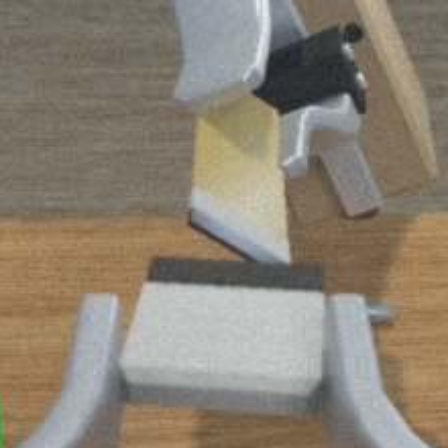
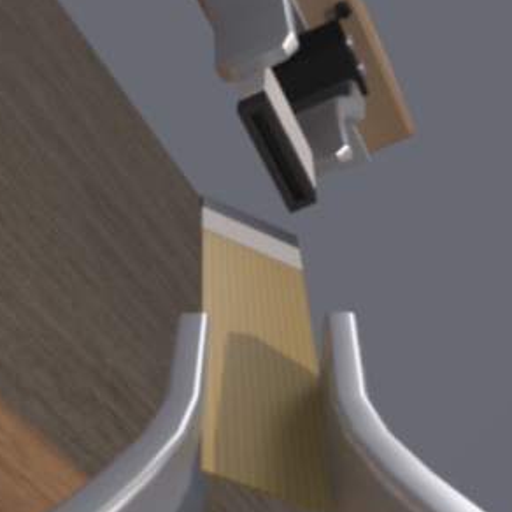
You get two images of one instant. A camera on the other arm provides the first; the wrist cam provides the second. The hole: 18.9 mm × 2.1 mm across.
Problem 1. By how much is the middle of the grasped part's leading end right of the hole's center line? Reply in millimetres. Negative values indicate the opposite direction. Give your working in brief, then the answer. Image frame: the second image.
Leading end at (249, 217), hole at (277, 158)
Gap along the axis ≈ 15.6 mm
Pushed straight in, it lands at (250, 176)
Its miss has a component of 27.5 px left
Scale that way ≈ 5.57 px/mm
Offset = 27.5 / 5.57 = 4.9 mm
Final answer: -4.9

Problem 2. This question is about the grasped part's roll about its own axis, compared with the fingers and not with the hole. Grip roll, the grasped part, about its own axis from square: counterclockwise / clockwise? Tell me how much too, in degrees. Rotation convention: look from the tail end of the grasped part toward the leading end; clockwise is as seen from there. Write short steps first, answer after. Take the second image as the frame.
Across its leading end, its midline runs from (201, 195) to (295, 238)
Square in the fingers, that would run from (194, 219) to (302, 215)
So it's rolled about 30° clockwise
Final answer: Clockwise, 30°

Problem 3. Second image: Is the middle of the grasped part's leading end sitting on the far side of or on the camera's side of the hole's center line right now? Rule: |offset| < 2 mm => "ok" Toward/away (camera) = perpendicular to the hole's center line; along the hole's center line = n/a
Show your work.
The second image: leading end at (249, 217), hole at (277, 158)
The first image: leading end at (240, 253), hole at (237, 278)
Let g be the gap along the axis, d the offset away from the second image's camera, and s the offset to the right in the second image
s ≈ -4.9 mm
In the second image it looks 9.5 mm out along the axis: 0.42 g + 0.91 d + 0.03 s = 9.5
In the first image it looks 3.6 mm out along the axis: 0.56 g - 0.45 d + 0.7 s = 3.6
Solving: g = 15.4 mm, d = 3.5 mm
Final answer: Far side

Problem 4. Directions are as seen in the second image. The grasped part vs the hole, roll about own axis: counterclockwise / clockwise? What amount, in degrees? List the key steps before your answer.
Across its leading end, its midline runs from (201, 195) to (295, 238)
Matched to the hole, that would run from (224, 175) to (272, 256)
So it's rolled about 35° counterclockwise
Final answer: Counterclockwise, 35°

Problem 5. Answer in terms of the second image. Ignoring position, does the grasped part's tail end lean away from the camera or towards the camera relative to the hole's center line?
Away

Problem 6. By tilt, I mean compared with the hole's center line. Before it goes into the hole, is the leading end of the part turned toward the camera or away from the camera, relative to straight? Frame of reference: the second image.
toward
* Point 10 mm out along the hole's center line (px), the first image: (244, 238)
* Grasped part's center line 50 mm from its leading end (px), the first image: (240, 105)
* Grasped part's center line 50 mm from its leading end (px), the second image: (268, 444)
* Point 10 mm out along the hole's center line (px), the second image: (278, 183)
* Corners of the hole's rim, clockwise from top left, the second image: (249, 116), (260, 111), (305, 198), (294, 203)
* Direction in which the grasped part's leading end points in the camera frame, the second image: [-0.08, -0.52, 0.85]
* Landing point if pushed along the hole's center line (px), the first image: (229, 315)

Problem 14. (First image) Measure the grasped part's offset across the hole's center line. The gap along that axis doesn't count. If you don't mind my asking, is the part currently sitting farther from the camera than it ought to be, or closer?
farther

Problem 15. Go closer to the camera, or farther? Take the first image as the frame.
Closer.
